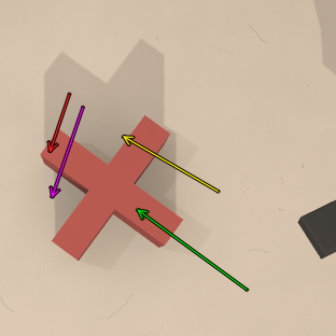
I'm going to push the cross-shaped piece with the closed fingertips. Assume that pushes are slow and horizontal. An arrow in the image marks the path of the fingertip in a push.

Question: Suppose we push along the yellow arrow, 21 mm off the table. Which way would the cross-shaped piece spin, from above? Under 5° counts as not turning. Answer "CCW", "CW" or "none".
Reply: CCW
